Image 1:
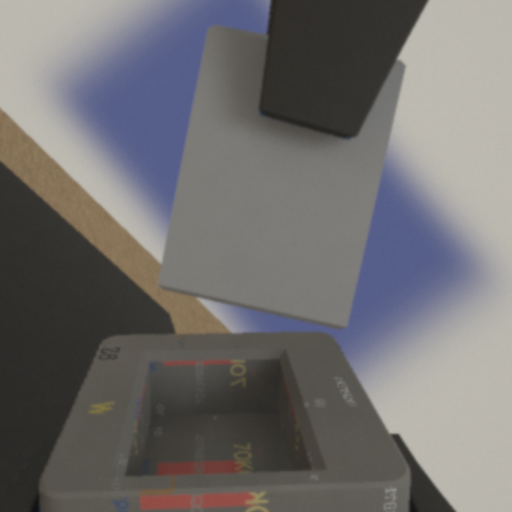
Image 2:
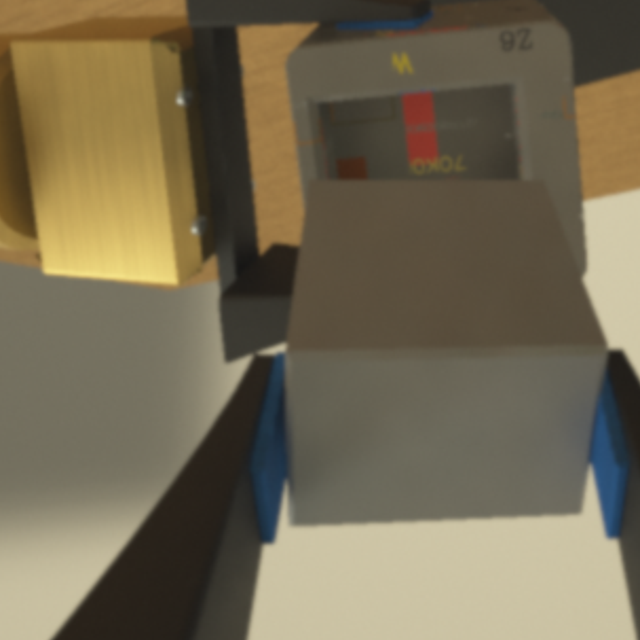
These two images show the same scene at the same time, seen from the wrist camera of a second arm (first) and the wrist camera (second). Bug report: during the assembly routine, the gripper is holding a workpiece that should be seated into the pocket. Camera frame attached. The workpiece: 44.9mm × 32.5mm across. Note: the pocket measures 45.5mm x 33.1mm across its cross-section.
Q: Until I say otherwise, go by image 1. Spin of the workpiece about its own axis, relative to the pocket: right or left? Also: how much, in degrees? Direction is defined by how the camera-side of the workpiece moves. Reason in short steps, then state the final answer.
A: Across its leading end, its midline runs from (184,265) to (328,298)
Matched to the pocket, that would run from (183,268) to (326,295)
So it's rolled about 8° left
Final answer: 8 deg left

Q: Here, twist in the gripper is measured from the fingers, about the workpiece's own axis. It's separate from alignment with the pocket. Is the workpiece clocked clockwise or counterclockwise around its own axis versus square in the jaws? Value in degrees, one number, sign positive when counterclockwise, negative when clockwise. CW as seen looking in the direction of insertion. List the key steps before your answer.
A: Across its leading end, its midline runs from (184,265) to (328,298)
Square in the fingers, that would run from (183,266) to (327,296)
So it's rolled about 4° clockwise
Final answer: -4

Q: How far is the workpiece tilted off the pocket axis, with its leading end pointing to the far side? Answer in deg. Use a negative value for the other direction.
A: -4

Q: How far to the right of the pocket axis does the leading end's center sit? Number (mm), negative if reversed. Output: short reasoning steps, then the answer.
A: Leading end at (255,281), pocket at (216,398)
Gap along the axis ≈ 26.0 mm
Pushed straight in, it lands at (254,398)
Its miss has a component of 38.4 px right
Scale that way ≈ 4.64 px/mm
Offset = 38.4 / 4.64 = 8.3 mm
Final answer: 8.3

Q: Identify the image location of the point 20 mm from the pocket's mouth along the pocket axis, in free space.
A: (216,309)

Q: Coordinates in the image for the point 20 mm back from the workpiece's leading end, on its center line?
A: (275,187)

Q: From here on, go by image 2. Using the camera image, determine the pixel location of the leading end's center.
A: (423,248)

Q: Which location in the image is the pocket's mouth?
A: (423,164)

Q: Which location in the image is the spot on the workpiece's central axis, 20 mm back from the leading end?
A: (431,319)

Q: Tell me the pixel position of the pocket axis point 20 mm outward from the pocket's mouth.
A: (421,197)

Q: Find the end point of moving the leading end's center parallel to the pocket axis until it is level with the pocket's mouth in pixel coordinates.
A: (425,199)
